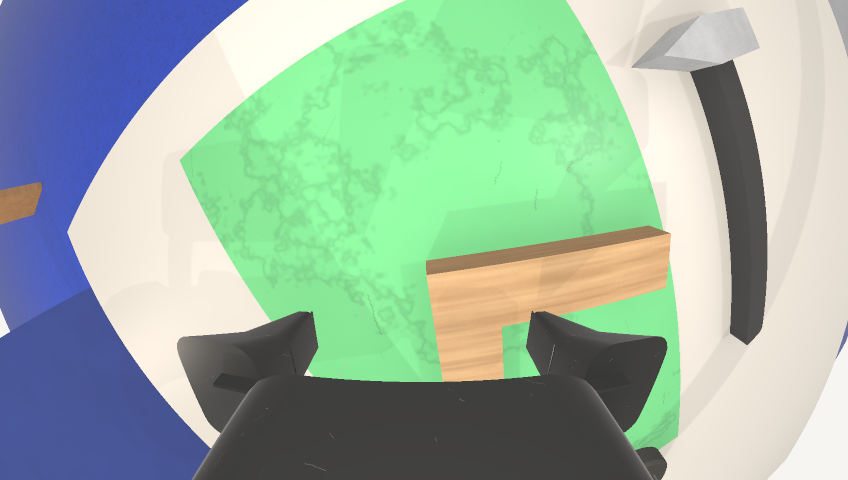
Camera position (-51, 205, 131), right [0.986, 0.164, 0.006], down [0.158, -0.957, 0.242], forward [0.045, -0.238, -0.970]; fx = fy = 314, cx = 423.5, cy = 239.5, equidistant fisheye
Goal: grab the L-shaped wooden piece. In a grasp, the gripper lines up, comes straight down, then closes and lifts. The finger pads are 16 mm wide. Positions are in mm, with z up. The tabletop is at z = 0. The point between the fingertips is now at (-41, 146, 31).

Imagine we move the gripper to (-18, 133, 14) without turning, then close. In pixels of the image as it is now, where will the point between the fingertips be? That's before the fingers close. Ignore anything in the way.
(468, 345)

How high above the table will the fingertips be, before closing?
14 mm

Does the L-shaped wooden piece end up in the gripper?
Yes

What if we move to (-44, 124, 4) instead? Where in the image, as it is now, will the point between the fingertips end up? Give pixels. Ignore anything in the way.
(409, 341)

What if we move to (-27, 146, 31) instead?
(458, 338)
